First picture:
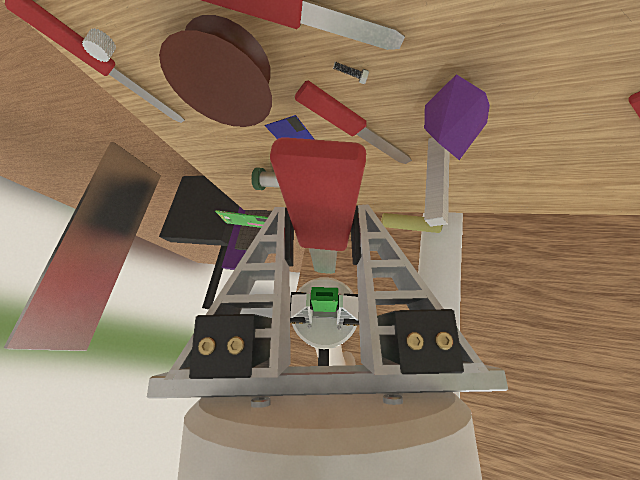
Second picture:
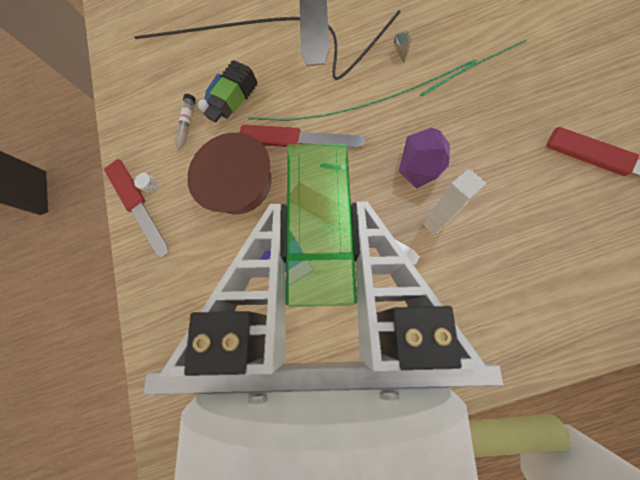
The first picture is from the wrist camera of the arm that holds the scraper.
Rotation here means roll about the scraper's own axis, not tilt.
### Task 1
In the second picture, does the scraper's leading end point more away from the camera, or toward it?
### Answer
Toward
